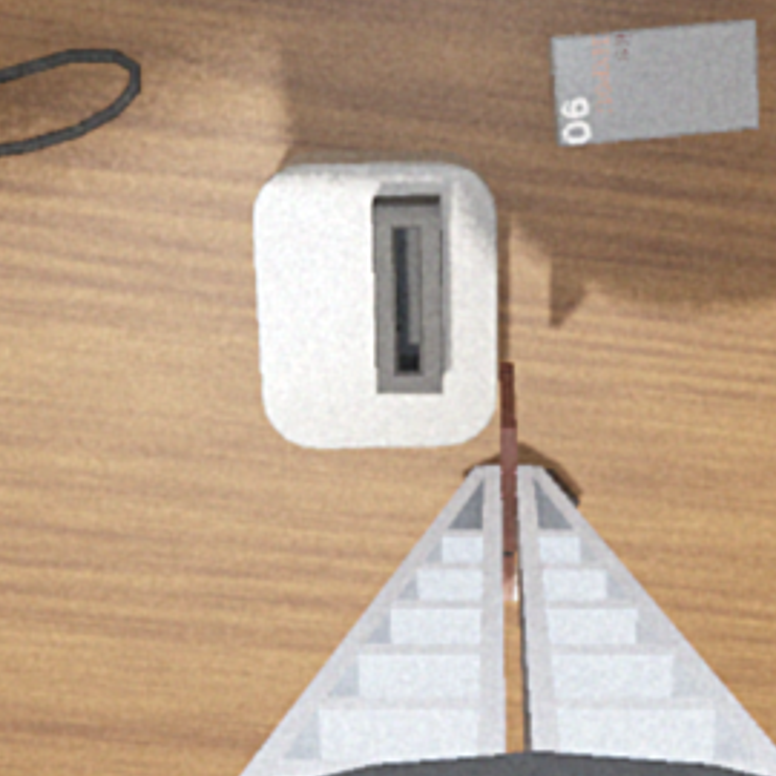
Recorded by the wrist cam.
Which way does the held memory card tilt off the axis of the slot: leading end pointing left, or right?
right
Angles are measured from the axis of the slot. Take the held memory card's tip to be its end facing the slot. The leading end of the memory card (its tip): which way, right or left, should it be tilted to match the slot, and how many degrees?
Left, 3°
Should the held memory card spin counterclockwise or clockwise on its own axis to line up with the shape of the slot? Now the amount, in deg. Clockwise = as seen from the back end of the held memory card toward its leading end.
0 deg
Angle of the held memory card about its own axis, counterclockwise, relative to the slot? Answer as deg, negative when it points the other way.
0
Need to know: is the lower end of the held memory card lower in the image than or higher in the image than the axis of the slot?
lower
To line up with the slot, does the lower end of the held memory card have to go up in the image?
yes
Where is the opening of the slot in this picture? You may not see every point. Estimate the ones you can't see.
(407,302)
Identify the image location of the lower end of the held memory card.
(506,438)
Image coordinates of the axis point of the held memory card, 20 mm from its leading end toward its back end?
(507,484)
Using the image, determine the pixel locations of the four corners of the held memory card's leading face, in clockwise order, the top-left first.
(499,361), (513,361), (512,511), (499,511)
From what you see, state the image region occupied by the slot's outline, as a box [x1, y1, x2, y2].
[394, 229, 420, 373]
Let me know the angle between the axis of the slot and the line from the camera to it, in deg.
13
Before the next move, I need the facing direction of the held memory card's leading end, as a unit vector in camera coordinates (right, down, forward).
[0.00, -0.29, 0.96]
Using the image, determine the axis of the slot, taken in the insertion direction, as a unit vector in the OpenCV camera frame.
[-0.05, -0.29, 0.96]
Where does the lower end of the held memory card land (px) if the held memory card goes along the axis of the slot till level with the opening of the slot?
(493,370)
